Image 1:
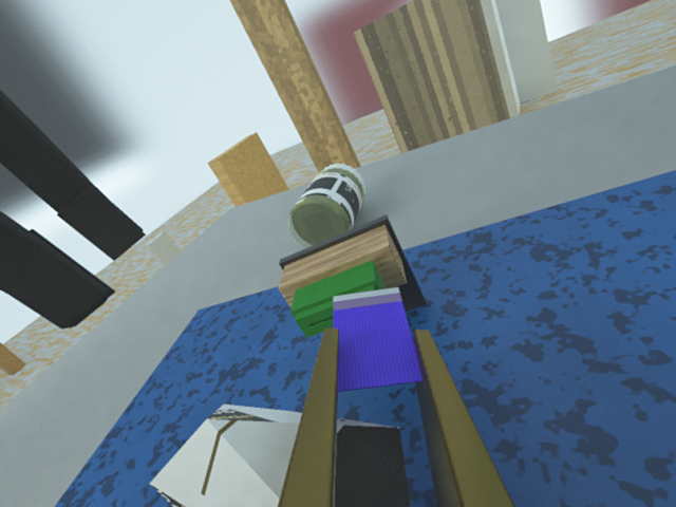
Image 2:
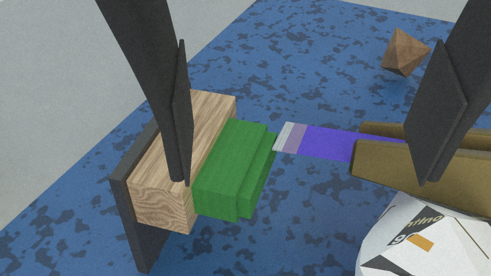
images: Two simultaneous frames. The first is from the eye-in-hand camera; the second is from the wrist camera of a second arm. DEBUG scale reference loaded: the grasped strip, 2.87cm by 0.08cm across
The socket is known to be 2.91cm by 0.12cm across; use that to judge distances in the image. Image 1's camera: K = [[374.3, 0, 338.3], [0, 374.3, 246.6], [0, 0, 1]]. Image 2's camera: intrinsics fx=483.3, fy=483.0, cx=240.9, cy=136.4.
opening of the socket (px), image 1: (338, 315)
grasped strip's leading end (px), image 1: (365, 292)
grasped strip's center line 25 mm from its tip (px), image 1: (370, 330)
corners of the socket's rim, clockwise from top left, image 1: (310, 324), (367, 303), (368, 305), (311, 326)
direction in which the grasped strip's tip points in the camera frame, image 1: [-0.01, -0.46, 0.89]
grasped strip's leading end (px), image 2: (279, 134)
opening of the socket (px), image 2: (264, 174)
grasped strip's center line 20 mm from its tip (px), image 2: (326, 142)
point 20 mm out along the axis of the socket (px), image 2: (312, 183)
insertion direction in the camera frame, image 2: [-0.95, -0.18, 0.26]
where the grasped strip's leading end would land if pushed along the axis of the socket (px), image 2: (275, 134)
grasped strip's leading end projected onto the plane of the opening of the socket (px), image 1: (365, 290)
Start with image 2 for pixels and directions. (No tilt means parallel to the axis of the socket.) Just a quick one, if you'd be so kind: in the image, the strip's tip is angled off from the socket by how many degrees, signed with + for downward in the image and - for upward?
+2°
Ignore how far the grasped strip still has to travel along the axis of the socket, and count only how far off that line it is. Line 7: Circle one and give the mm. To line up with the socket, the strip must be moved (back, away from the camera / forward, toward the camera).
Forward, toward the camera, 6.6 mm
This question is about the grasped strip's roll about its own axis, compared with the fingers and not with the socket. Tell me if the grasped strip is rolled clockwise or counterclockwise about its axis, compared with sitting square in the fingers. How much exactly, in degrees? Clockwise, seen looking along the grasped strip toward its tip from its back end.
9° counterclockwise
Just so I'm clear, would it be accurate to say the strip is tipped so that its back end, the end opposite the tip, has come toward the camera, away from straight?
No
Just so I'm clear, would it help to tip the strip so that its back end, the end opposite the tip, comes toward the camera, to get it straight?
Yes
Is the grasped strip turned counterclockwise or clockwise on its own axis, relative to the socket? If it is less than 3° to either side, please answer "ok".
clockwise
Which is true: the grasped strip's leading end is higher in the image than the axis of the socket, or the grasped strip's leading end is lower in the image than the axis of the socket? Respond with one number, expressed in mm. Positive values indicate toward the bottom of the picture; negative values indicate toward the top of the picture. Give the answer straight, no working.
-17.3
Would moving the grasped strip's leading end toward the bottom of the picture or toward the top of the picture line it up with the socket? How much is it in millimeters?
17.3 mm down
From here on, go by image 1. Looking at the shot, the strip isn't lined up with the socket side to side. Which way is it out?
Right
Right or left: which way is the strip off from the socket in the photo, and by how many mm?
Right, 12.3 mm
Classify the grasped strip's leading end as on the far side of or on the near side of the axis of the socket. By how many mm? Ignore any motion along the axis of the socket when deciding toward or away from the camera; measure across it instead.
13.9 mm to the near side
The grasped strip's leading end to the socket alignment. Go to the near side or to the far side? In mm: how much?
13.9 mm to the far side
